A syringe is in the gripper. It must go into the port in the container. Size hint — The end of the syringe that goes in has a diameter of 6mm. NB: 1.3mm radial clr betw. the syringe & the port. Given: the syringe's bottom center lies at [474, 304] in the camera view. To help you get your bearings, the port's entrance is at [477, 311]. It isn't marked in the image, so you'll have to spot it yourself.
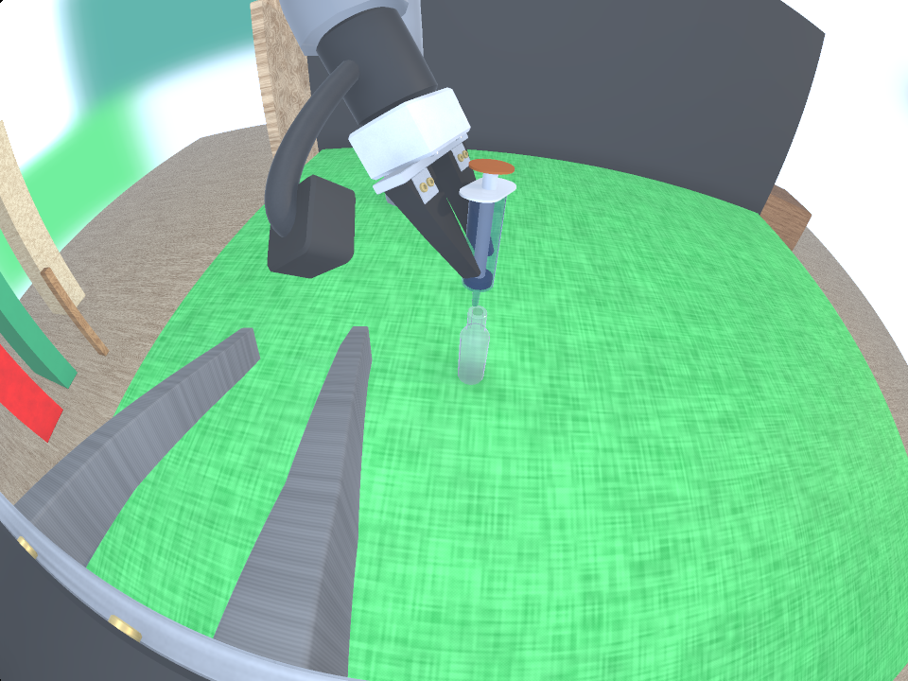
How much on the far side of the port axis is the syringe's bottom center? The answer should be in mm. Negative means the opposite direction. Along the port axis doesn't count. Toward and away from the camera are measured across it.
3.9

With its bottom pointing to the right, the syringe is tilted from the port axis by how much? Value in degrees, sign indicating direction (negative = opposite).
-1.0

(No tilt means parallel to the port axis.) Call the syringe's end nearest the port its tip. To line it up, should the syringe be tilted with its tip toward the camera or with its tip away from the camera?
Tilt it 4.3° with its tip away from the camera.

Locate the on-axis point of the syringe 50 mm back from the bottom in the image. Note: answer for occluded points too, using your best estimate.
[481, 248]

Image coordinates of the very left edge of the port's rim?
[472, 311]

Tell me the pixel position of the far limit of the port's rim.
[478, 307]

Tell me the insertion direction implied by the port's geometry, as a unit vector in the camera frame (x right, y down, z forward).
[-0.04, 0.65, 0.76]

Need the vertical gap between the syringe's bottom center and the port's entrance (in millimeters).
3.3 mm

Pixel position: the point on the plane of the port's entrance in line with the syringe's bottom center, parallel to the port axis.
[474, 307]

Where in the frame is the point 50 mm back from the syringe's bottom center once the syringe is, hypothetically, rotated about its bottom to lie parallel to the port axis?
[480, 250]
